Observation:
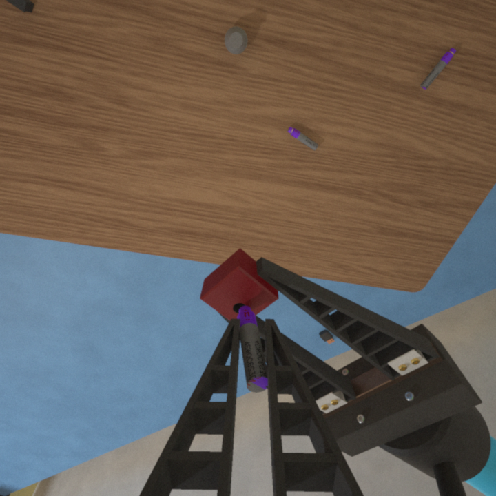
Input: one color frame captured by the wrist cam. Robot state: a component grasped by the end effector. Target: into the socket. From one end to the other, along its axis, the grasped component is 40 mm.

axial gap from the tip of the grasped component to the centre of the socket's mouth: 1.6 mm
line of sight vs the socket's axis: 42.3°

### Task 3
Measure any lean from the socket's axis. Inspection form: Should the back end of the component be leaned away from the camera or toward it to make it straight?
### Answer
The back end should be leaned 2.5° away from the camera.

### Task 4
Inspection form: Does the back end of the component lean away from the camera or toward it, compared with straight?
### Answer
The back end leans 2.5° toward the camera.
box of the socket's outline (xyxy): [233, 303, 246, 313]
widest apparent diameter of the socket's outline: 13 px
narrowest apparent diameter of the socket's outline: 10 px
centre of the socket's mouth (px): (239, 308)
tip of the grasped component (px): (244, 310)
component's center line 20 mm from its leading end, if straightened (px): (243, 344)

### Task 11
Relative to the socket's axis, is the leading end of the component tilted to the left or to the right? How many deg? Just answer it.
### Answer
left, 8.1°

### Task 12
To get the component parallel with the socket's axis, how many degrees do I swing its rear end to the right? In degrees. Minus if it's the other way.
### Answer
-8.1
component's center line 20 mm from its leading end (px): (250, 342)
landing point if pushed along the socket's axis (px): (245, 308)
